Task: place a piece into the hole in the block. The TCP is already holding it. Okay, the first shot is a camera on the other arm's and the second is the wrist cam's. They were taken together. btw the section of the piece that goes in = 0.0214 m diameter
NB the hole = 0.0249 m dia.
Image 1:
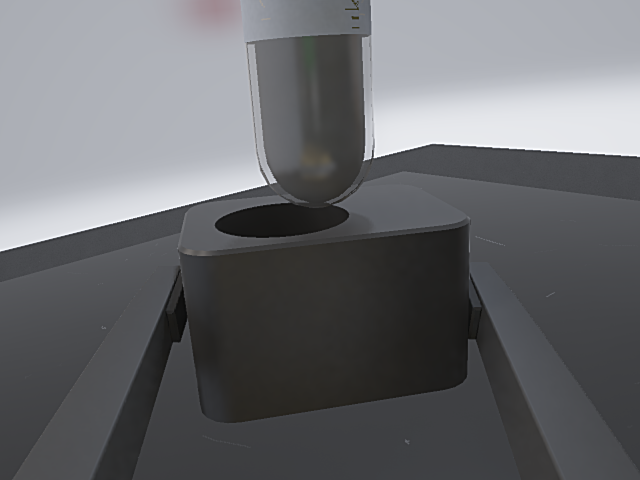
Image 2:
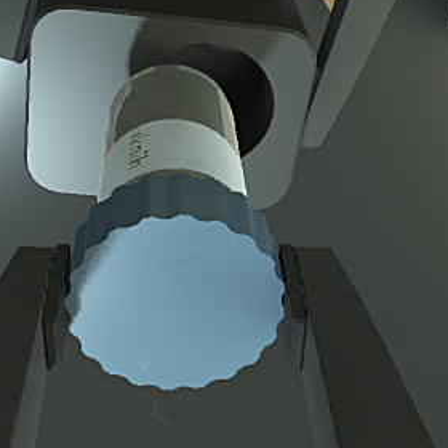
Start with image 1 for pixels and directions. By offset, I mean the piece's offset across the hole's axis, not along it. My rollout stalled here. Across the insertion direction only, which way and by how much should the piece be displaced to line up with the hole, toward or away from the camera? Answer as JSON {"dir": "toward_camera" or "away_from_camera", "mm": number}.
{"dir": "away_from_camera", "mm": 0.6}
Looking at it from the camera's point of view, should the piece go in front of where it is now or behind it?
behind
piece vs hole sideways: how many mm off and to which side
6.9 mm, right
